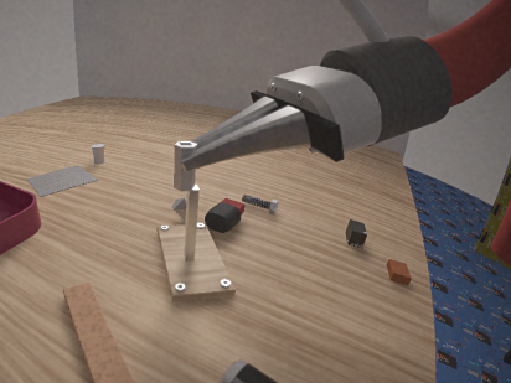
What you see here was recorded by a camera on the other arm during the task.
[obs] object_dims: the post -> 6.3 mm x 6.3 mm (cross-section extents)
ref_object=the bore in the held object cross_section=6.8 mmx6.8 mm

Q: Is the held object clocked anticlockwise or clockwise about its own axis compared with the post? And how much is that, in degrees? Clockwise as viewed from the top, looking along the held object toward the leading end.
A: Hard to tell from this view: probably between 8 deg clockwise and 22 deg anticlockwise. A closer look or another angle would help.

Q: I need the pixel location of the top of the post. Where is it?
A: (193, 187)

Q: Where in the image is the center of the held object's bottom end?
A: (184, 187)

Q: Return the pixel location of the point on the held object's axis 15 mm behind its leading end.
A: (185, 164)

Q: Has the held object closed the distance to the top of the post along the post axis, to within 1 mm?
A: Yes

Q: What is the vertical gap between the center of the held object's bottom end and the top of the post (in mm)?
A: 0.2 mm

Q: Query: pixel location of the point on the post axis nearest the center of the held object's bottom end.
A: (193, 187)

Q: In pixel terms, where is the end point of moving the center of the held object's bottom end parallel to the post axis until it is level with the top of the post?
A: (184, 187)
